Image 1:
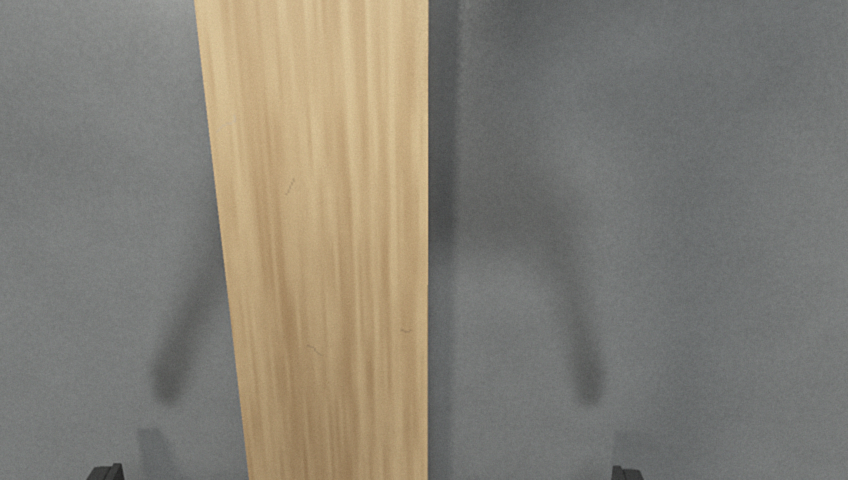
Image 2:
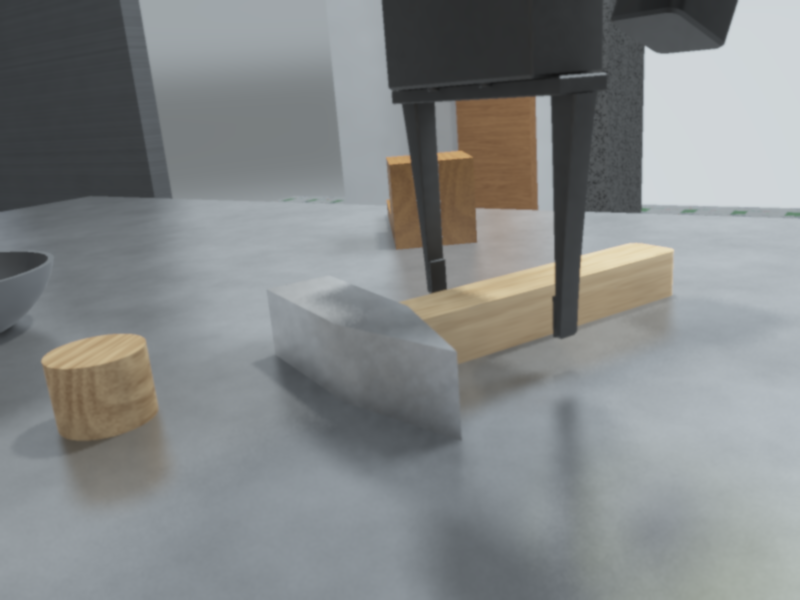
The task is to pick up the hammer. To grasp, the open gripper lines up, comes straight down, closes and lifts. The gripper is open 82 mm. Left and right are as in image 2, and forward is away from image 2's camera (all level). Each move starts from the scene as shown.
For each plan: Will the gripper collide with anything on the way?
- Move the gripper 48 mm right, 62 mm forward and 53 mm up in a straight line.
No
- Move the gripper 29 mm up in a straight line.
No
